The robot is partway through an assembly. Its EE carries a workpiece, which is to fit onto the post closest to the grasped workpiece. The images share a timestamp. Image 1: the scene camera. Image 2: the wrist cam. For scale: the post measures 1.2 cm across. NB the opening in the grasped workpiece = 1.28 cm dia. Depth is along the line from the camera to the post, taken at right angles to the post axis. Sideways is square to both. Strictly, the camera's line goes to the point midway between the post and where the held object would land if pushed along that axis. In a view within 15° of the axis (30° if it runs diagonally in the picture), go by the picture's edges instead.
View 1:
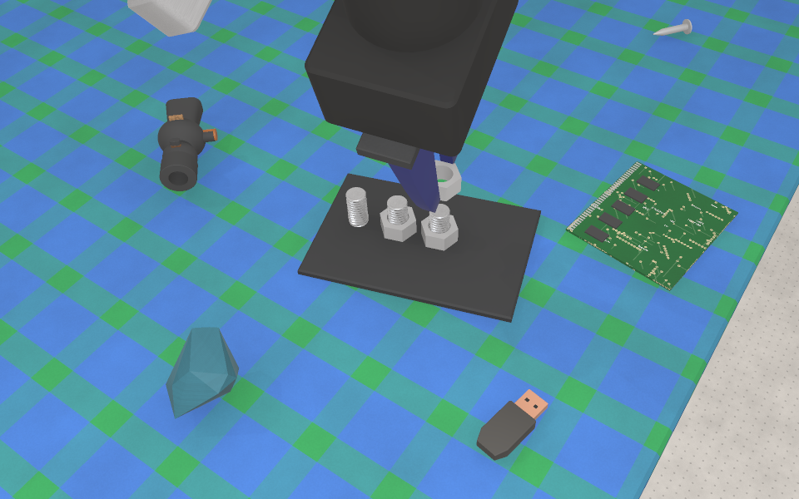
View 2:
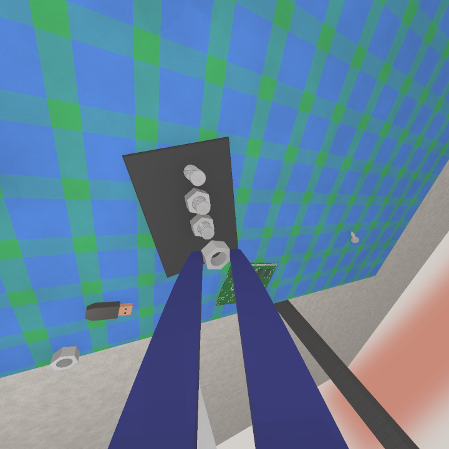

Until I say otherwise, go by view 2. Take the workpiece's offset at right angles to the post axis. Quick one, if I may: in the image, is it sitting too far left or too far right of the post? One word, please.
left
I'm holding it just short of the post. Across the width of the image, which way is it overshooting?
To the left.
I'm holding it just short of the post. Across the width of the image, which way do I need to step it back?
To the right.
